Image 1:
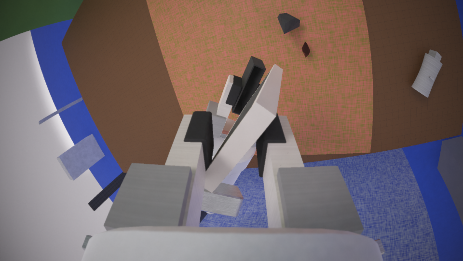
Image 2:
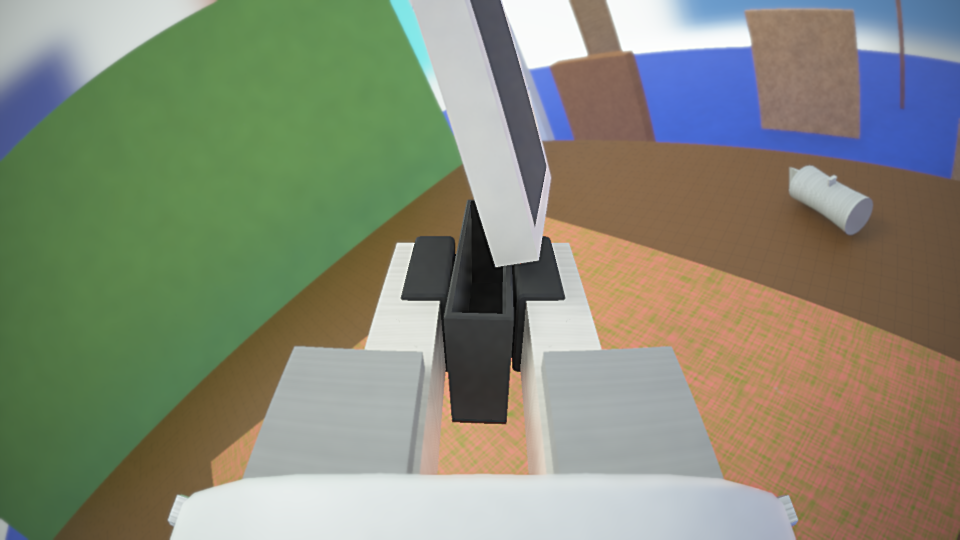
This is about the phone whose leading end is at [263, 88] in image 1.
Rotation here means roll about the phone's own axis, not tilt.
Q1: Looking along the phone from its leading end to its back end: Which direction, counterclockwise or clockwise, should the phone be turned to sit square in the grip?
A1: Clockwise

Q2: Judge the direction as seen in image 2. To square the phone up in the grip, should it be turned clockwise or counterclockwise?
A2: Counterclockwise
